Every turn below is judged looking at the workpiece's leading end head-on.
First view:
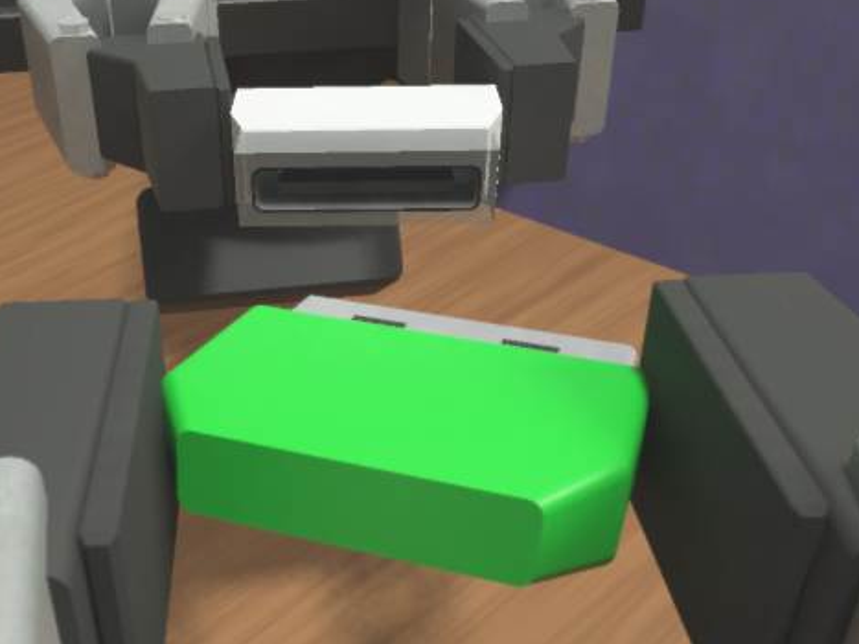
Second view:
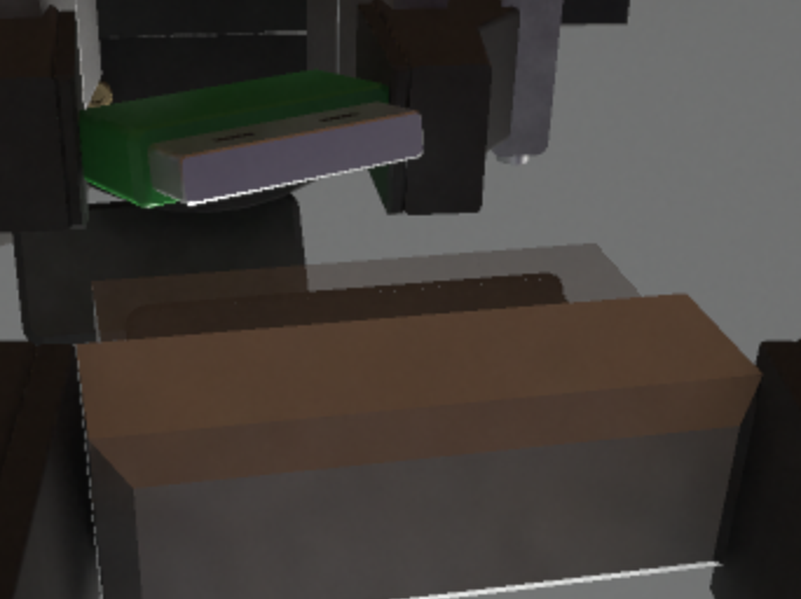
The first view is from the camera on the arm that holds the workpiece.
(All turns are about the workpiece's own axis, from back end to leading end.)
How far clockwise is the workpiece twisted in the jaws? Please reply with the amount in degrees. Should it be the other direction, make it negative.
-4
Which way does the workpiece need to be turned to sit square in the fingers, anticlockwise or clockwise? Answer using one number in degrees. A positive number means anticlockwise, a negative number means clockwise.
-4
